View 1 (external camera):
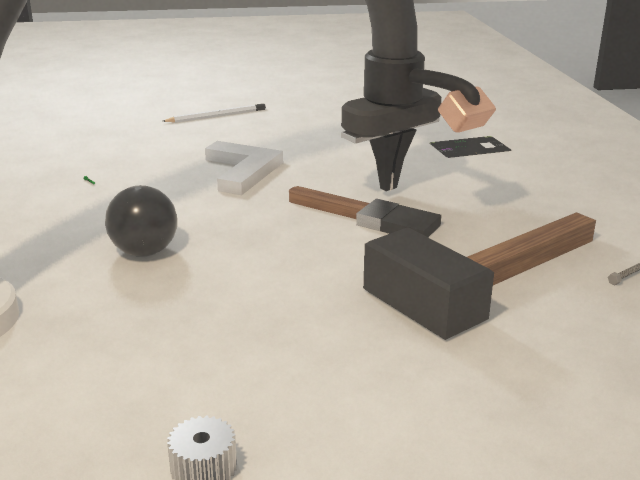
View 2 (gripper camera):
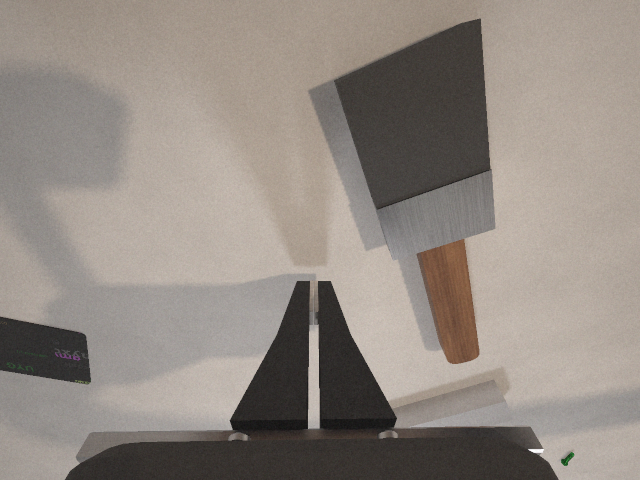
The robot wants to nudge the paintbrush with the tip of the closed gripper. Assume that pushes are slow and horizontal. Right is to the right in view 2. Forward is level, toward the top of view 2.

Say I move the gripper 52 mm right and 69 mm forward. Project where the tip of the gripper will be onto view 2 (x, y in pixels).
(464, 134)

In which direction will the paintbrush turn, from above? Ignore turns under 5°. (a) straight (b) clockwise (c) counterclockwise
b

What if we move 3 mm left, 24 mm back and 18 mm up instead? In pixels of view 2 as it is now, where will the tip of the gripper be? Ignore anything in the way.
(306, 352)
